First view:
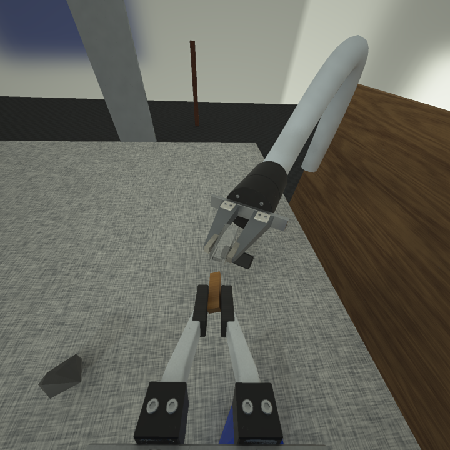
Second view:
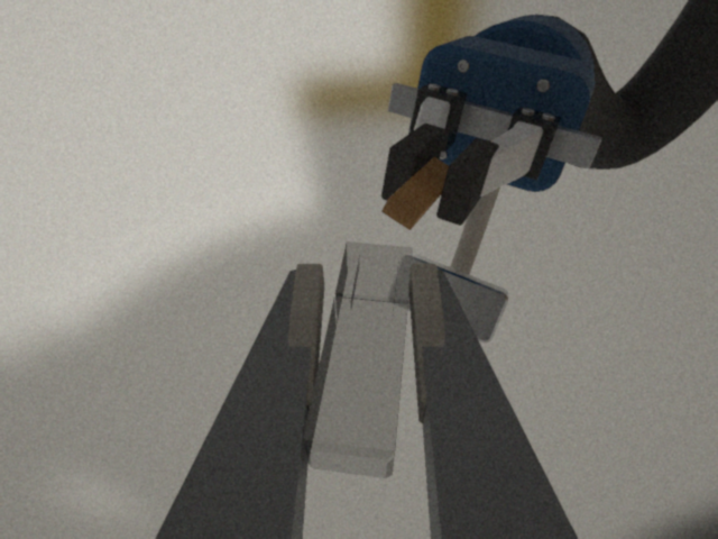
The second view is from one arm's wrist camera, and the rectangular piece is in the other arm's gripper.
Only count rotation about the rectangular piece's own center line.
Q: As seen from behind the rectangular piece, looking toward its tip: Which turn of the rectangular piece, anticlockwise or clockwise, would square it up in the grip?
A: Clockwise

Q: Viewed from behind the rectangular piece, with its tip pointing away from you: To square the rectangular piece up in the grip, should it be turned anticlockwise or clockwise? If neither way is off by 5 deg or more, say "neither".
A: Clockwise
